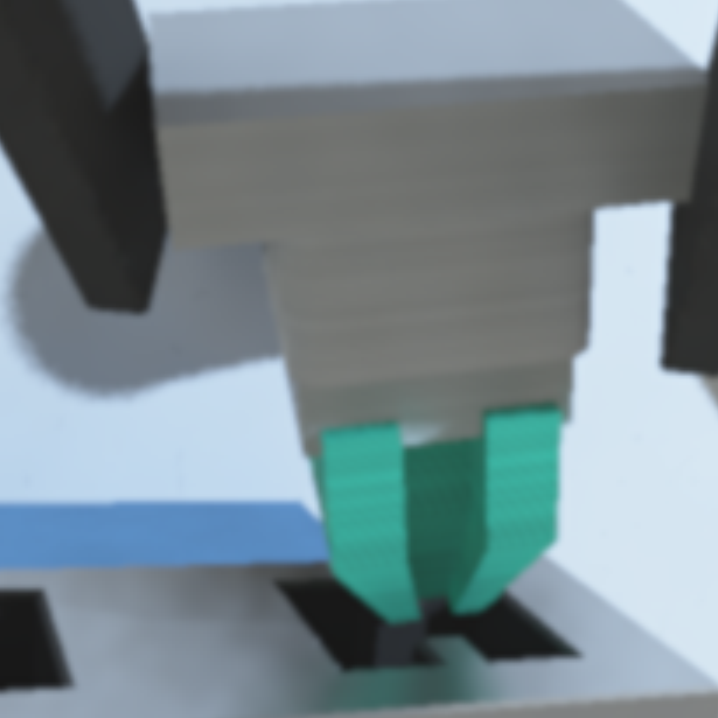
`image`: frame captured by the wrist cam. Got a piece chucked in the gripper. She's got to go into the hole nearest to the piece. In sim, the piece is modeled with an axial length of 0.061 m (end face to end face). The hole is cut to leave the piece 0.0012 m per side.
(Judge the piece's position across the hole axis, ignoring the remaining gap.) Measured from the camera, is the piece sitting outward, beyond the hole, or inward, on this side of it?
Outward
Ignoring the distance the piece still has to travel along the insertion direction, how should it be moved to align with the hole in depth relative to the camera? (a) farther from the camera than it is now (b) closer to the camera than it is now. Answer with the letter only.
b
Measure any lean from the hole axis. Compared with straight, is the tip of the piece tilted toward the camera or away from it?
The tip is tilted 20° away from the camera.
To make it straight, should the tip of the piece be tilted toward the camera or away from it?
The tip should be tilted 20° toward the camera.
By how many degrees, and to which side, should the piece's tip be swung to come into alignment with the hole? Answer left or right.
6 degrees, left
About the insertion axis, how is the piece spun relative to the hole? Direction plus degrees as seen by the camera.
CW 9°
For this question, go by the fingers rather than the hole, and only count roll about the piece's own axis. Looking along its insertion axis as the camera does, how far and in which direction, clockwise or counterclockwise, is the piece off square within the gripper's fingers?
It's 18° counterclockwise off square in the fingers.
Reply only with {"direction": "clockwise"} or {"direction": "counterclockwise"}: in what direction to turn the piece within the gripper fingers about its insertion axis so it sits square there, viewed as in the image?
{"direction": "clockwise"}
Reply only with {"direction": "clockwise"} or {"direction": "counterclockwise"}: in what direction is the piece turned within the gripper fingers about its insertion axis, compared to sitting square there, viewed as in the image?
{"direction": "counterclockwise"}
